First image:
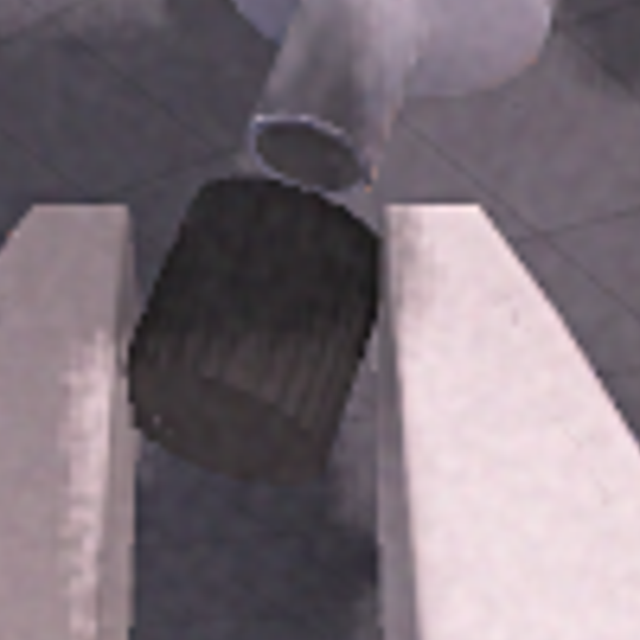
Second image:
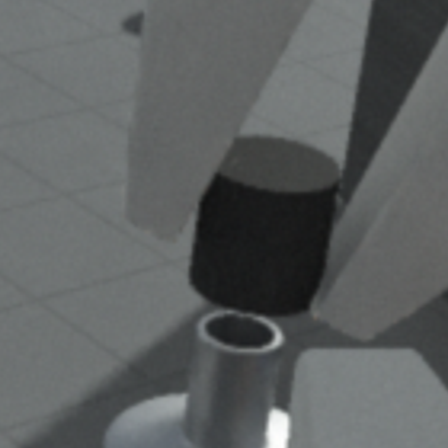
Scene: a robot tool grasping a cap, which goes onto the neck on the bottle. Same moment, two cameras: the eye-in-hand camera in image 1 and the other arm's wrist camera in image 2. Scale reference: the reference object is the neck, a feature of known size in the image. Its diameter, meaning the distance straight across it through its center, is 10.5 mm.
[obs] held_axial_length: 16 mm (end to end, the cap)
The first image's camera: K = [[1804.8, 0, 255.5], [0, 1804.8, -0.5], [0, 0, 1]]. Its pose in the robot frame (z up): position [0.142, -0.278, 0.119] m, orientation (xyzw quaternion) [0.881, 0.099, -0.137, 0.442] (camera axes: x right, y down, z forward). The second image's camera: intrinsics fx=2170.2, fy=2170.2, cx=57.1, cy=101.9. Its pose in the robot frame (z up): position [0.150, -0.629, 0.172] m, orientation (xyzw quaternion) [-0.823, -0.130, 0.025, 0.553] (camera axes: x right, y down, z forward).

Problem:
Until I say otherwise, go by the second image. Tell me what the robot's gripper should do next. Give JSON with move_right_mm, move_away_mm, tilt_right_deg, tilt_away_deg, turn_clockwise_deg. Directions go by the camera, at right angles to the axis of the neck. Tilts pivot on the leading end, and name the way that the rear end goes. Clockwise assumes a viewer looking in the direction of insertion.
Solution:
{"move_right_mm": -0.8, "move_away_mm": 0.7, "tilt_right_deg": 0, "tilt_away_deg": 0, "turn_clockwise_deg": 0}
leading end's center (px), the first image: (290, 239)
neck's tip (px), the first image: (307, 157)
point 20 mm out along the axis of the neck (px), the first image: (219, 385)
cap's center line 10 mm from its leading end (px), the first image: (245, 353)
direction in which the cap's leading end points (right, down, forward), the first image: [0.33, -0.75, 0.58]
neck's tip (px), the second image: (240, 331)
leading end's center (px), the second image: (254, 285)
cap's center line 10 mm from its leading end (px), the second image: (266, 209)
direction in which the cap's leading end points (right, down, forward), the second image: [-0.10, 0.92, 0.38]
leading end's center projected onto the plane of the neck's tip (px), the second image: (246, 335)
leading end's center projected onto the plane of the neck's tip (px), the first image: (318, 165)
